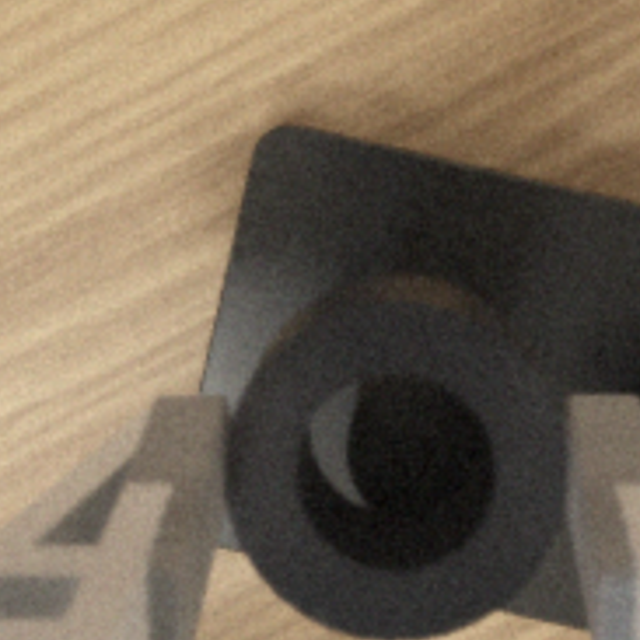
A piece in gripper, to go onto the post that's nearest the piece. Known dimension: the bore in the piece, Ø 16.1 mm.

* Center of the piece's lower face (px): (399, 426)
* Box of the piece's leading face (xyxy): [246, 274, 551, 576]
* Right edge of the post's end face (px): (514, 451)
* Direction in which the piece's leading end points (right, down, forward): [0.00, -0.05, 1.00]
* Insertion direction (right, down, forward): [0.00, -0.04, 1.00]
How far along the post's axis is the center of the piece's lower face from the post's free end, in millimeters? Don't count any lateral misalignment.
Hard to tell from nearly end-on: probably 0 to 11 mm. A look from the side would help.
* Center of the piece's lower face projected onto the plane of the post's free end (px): (399, 423)
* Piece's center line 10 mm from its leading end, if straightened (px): (397, 455)
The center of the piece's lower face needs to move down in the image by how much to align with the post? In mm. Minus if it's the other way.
2.6
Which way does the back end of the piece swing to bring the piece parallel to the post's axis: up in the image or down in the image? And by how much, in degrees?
Up, 0.3°
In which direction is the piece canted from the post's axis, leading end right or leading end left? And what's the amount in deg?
Right, 0.2°
